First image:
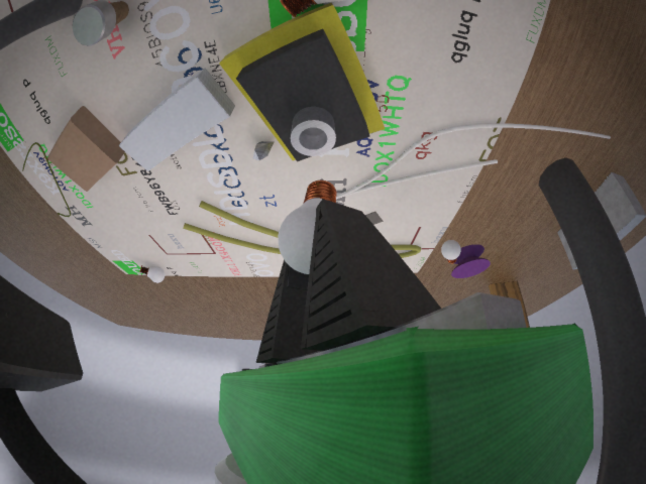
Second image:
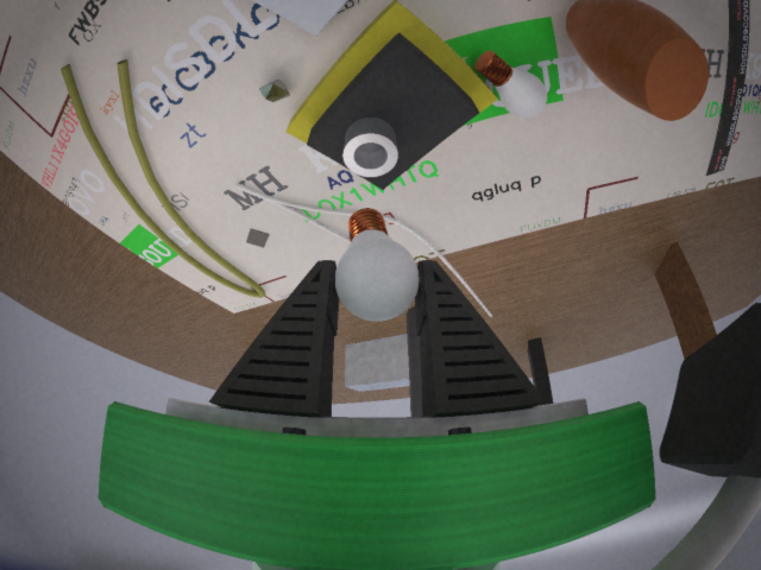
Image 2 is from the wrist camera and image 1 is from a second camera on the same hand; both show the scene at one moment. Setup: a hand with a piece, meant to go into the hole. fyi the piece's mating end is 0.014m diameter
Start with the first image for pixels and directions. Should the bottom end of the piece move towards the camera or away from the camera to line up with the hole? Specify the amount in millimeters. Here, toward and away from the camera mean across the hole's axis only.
Towards, 4 mm
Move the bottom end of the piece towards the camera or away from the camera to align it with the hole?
Towards
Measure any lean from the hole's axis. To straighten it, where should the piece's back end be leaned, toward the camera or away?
It should be leaned away from the camera.
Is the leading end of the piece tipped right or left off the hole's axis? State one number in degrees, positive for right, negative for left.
7
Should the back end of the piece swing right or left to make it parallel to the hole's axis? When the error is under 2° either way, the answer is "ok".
Right
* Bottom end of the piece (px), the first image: (321, 191)
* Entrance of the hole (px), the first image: (313, 139)
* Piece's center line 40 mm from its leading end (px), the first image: (309, 260)
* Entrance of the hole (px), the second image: (370, 156)
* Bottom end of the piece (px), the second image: (366, 222)
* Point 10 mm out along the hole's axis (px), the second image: (370, 169)
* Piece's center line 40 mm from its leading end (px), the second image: (381, 304)
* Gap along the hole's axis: 36 mm
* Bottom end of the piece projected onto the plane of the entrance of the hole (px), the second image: (366, 165)
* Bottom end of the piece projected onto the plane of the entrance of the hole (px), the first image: (320, 144)
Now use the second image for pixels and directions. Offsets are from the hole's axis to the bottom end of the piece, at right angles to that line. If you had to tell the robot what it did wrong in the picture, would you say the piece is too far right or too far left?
I'd say it's too far left.
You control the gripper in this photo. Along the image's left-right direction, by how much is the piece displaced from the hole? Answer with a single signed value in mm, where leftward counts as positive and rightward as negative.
+2 mm
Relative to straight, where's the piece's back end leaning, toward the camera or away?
It's leaning toward the camera.
